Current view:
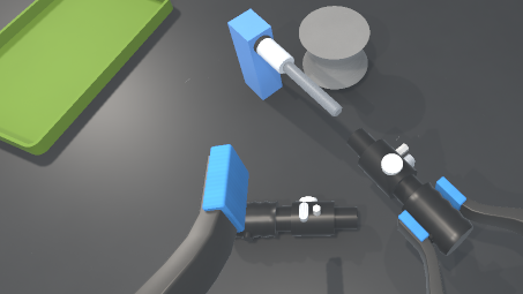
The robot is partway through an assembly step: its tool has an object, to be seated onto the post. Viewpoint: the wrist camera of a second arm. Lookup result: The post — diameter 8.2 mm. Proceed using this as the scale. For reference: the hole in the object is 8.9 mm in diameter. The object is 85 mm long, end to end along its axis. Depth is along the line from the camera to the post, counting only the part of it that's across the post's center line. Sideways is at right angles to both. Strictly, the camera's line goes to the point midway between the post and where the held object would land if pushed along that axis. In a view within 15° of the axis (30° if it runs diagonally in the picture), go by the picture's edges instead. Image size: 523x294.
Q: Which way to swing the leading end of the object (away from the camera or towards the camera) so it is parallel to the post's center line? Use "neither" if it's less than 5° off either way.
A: neither
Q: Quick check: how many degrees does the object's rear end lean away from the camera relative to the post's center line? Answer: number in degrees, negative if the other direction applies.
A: -3.5
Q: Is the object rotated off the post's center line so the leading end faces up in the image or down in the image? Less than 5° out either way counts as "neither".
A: neither
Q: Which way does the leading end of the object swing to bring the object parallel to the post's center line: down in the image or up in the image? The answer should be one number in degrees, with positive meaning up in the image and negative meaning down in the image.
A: -2.5
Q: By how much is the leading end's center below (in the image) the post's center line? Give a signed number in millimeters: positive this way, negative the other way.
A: +4.0
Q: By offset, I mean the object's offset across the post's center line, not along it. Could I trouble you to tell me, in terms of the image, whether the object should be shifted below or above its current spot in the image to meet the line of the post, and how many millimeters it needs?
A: Above, 4.0 mm
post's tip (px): [338, 112]
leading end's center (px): [355, 136]
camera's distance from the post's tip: 29.8 cm
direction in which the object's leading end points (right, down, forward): [-0.66, -0.61, 0.45]
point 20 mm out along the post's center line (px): [360, 132]
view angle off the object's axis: 67.0°
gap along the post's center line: 19.8 mm
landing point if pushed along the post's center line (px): [333, 116]
